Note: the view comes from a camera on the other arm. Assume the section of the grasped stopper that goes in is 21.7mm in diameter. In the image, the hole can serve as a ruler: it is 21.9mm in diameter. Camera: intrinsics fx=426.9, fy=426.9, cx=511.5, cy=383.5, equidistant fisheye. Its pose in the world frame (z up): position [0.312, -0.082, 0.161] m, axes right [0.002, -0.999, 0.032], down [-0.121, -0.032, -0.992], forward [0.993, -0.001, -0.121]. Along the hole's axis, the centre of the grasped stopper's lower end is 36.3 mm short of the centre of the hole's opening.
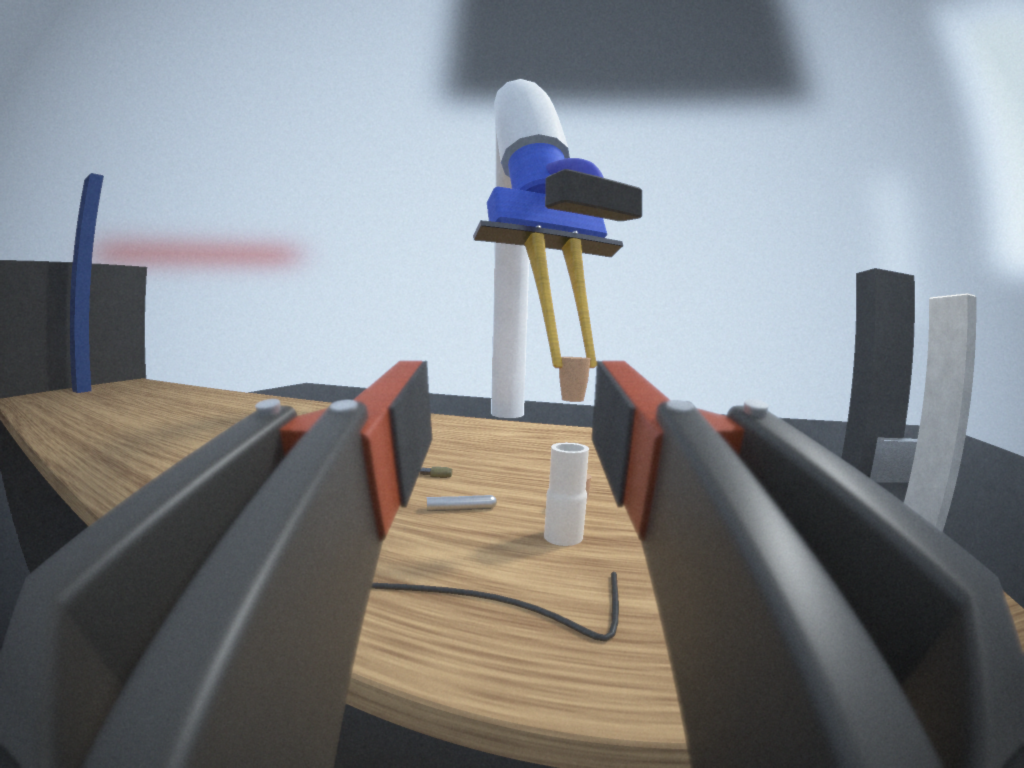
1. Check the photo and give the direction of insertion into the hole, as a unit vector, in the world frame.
[0.00, 0.00, -1.00]
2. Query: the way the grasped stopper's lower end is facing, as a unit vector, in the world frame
[0.00, 0.00, -1.00]
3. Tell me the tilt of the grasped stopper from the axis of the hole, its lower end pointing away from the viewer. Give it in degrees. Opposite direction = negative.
0
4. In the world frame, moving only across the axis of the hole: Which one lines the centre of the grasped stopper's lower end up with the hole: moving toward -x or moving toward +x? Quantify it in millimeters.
Can't tell exactly from this view: probably between 3 mm -x and 8 mm +x. I'd look again from closer, or from another side.
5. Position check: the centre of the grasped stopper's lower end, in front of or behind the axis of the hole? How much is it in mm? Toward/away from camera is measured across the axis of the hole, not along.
Unclear from this view: somewhere between 9 mm in front and 4 mm behind. A closer look or another angle would help.
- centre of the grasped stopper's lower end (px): (572, 400)
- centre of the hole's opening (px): (570, 447)
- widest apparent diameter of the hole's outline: 29 px
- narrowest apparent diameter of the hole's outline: 8 px
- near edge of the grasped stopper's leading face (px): (572, 401)
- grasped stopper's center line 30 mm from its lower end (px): (574, 359)
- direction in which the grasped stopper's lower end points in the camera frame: [-0.03, 0.99, 0.12]
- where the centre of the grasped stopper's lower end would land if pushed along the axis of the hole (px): (570, 447)
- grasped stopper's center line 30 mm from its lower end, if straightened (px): (574, 359)
